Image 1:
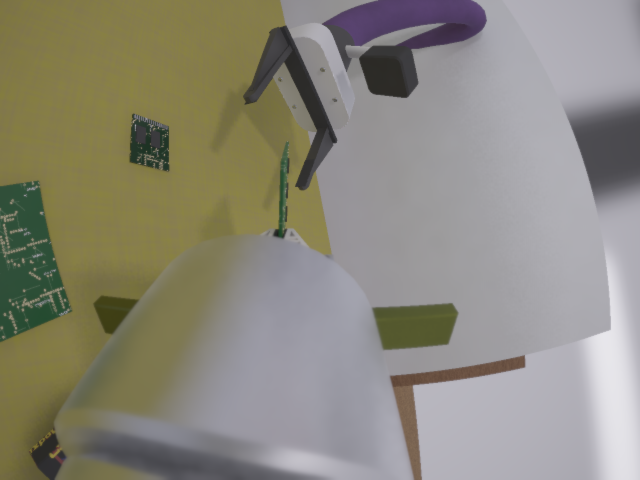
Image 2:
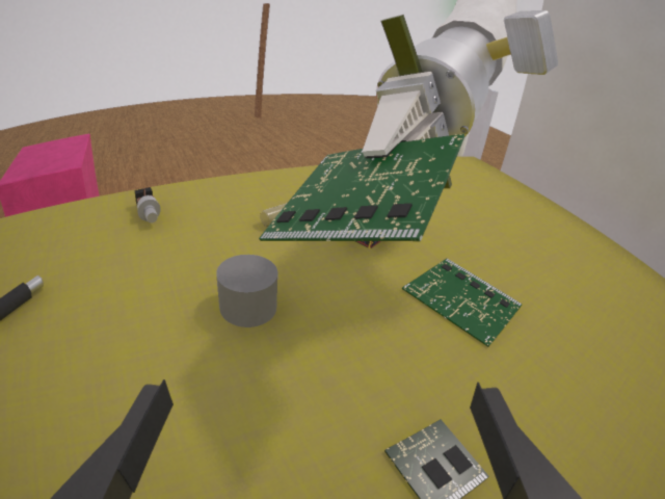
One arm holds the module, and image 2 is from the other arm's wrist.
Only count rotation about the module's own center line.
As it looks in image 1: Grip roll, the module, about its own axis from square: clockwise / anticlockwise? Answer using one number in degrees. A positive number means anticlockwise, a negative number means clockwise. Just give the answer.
-3.8
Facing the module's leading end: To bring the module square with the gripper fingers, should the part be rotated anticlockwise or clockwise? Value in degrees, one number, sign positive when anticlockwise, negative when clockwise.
-3.8
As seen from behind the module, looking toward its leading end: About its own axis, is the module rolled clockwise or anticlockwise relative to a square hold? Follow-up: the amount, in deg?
clockwise, 3.8°
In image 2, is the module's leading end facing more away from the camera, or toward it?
toward
